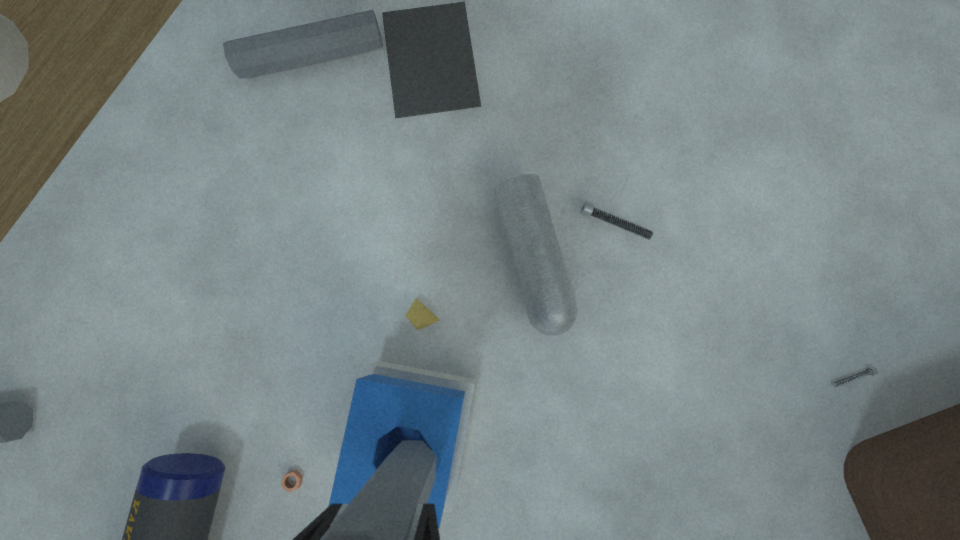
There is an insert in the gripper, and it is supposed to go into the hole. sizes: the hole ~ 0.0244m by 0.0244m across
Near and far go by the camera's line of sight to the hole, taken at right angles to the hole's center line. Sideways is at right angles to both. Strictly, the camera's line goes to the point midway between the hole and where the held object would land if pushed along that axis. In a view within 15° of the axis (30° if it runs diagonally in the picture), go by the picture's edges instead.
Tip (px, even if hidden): (412, 465)
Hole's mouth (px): (401, 456)
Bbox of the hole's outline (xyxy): [373, 427, 430, 487]
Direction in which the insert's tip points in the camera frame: [0.00, 0.16, 0.99]
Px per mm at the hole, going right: 2.3
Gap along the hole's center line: 1.8 mm
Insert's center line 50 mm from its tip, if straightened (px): (388, 508)
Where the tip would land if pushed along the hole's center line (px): (412, 464)
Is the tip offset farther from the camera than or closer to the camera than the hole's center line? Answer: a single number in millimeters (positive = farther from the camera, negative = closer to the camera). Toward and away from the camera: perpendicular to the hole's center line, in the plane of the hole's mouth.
0.1
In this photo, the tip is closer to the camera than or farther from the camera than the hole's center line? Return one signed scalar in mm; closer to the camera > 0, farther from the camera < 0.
-0.1
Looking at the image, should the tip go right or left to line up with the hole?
Left
